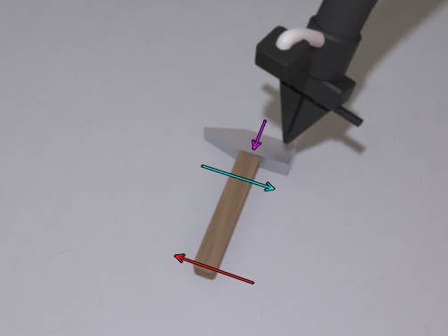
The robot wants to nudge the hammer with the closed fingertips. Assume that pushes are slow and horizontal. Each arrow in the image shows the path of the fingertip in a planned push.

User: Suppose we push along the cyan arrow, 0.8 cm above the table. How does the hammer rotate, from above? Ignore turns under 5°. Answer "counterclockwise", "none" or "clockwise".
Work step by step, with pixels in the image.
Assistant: The push goes from [202, 166] to [273, 188].
In the image, it goes mostly right.
The center of mass is at [253, 154].
The push's line passes below the center of mass.
Pushing right, below the center of mass, turns it counterclockwise.
Answer: counterclockwise
